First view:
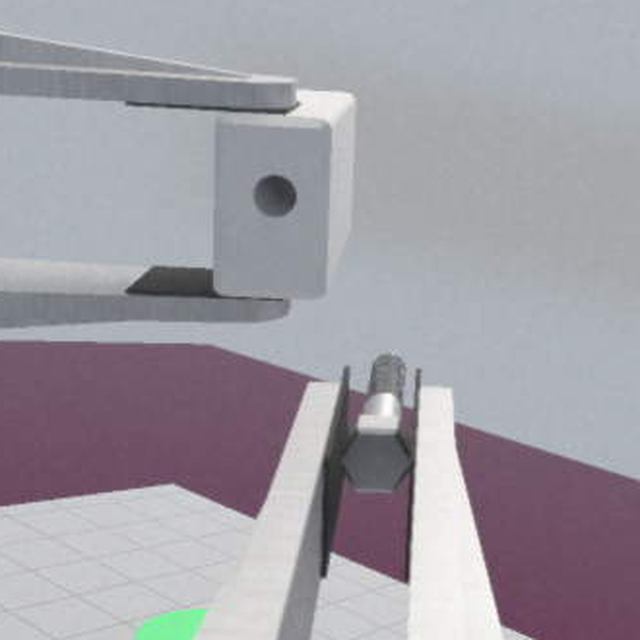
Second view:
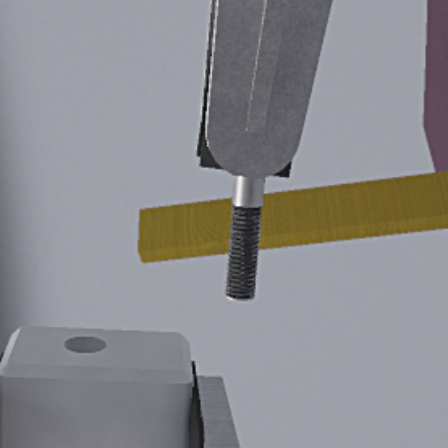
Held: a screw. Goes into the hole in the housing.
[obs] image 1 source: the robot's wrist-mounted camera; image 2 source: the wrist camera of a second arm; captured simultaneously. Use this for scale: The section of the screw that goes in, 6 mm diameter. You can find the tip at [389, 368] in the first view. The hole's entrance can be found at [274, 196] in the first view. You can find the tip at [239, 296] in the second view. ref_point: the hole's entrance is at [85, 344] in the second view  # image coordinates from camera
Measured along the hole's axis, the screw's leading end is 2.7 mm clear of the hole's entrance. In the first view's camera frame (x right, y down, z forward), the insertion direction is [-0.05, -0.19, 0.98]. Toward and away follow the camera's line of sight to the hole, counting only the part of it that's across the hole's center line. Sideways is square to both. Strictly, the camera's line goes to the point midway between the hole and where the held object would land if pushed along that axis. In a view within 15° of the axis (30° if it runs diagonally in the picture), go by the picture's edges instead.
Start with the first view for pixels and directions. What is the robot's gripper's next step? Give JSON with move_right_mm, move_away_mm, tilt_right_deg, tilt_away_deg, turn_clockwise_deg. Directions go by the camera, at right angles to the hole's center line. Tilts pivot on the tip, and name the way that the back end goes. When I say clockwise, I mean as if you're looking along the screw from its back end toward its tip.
{"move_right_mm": -28.4, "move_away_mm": -20.6, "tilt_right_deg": 0, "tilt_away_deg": 0, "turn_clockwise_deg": 0}
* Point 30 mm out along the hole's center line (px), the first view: [240, 235]
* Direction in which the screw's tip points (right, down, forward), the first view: [-0.05, -0.19, 0.98]
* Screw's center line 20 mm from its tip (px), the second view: [248, 197]
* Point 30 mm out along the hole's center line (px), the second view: [91, 172]
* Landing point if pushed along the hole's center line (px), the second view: [238, 309]
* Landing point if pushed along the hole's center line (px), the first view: [389, 363]
